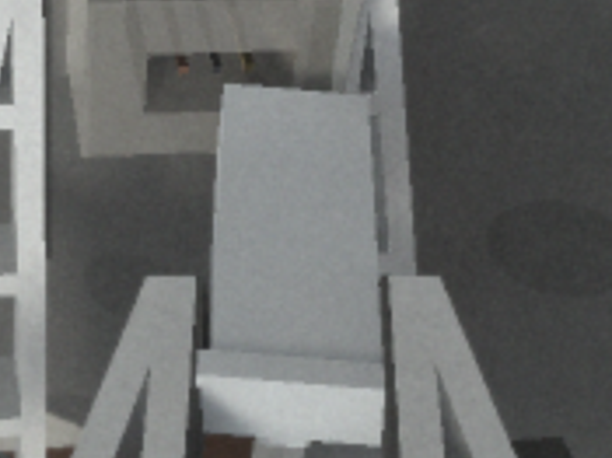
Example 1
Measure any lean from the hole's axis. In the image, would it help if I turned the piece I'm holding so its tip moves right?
No
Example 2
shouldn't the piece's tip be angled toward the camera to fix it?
yes
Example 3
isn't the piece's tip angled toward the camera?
no
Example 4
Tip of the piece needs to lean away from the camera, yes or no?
No
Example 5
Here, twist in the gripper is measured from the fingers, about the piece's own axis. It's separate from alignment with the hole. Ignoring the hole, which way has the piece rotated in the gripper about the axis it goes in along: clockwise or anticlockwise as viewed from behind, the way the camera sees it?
clockwise
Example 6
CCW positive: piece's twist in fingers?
-7°
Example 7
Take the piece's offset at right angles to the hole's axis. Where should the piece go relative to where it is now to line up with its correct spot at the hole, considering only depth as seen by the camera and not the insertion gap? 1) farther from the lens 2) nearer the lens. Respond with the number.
2
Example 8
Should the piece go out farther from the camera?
No
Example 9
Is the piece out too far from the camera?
Yes
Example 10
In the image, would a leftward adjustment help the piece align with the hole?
Yes
